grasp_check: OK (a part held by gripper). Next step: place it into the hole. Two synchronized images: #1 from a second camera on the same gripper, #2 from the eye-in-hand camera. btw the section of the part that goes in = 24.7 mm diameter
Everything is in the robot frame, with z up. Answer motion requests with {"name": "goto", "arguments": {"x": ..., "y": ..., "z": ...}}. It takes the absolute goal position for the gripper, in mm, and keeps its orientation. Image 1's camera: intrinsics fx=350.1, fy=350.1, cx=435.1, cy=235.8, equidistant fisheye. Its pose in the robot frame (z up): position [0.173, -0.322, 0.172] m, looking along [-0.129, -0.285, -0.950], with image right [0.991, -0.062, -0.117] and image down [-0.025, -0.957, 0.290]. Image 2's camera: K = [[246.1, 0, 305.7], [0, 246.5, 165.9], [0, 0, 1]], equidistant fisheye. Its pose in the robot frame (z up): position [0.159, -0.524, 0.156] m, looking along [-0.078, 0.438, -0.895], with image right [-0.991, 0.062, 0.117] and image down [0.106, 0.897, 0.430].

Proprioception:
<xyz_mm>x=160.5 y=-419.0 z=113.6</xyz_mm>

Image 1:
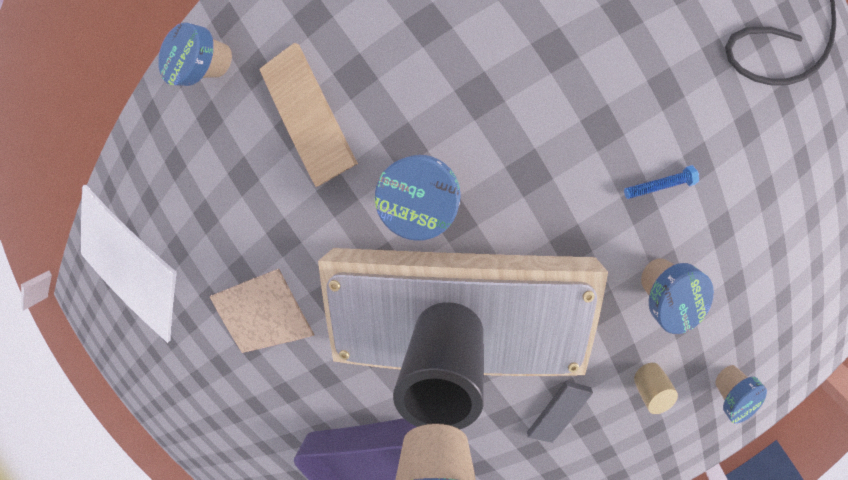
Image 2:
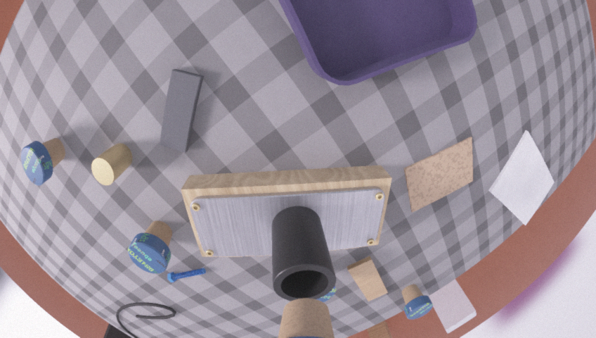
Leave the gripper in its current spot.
{"name": "goto", "arguments": {"x": 160.5, "y": -419.0, "z": 113.6}}
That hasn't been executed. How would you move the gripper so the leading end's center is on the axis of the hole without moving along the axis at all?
{"name": "goto", "arguments": {"x": 159.3, "y": -417.1, "z": 113.6}}
